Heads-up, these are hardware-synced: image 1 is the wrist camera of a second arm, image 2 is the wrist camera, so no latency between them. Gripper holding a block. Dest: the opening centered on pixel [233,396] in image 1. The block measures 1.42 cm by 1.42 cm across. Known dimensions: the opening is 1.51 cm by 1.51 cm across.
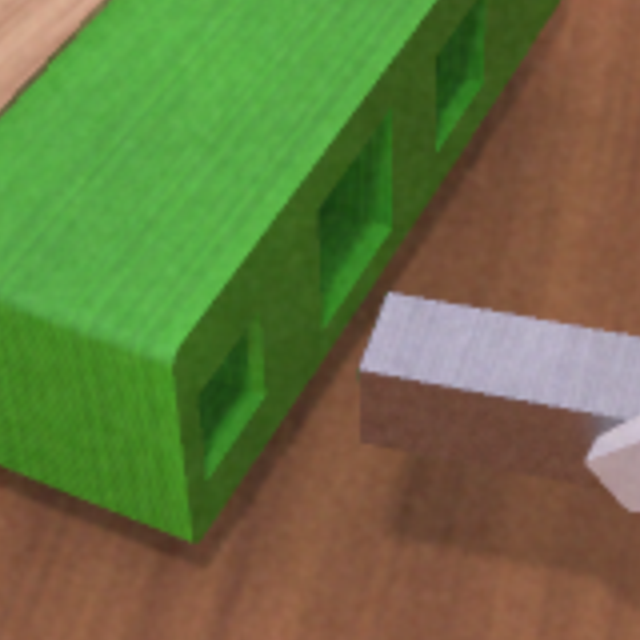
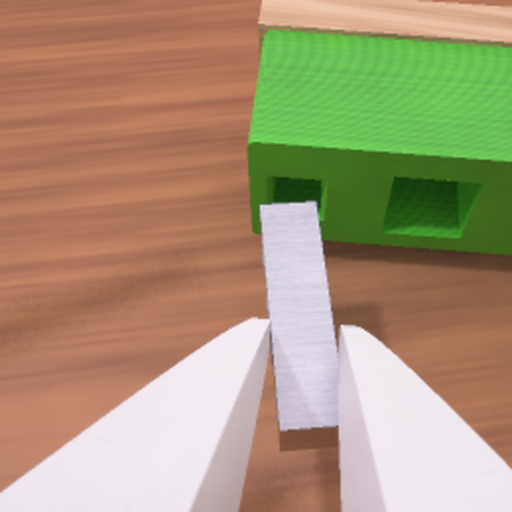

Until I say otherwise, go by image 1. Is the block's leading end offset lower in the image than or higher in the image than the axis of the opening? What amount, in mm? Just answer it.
Higher, 10.0 mm

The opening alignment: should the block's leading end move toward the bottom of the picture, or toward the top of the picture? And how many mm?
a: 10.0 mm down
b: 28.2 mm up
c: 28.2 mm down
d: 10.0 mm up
a

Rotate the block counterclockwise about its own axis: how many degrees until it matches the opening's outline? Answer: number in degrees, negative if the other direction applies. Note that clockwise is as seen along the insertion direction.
0

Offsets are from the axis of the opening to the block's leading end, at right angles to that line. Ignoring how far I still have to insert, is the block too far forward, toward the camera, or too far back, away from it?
It's too far forward.

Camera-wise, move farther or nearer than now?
Farther

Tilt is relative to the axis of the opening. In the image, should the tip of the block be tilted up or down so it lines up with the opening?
up

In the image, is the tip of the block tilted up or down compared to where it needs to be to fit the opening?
down

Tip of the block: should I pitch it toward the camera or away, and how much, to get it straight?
Away, 6°
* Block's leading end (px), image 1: (374, 367)
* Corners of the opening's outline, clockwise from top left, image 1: (255, 324), (260, 395), (211, 466), (203, 396)
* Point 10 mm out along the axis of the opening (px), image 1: (296, 418)
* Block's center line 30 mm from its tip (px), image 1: (598, 409)
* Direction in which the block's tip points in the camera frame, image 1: [-0.95, -0.16, 0.25]
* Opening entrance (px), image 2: (296, 199)
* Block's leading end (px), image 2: (287, 221)
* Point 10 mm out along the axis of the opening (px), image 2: (294, 225)
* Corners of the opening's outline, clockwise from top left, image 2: (271, 180), (322, 183), (319, 217), (272, 213)
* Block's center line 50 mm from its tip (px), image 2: (307, 395)
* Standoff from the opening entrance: 22.7 mm
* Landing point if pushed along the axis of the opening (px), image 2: (294, 157)
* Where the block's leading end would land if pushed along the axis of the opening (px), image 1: (221, 315)

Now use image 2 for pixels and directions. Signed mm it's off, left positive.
1.9 mm

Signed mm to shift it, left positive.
-1.9 mm
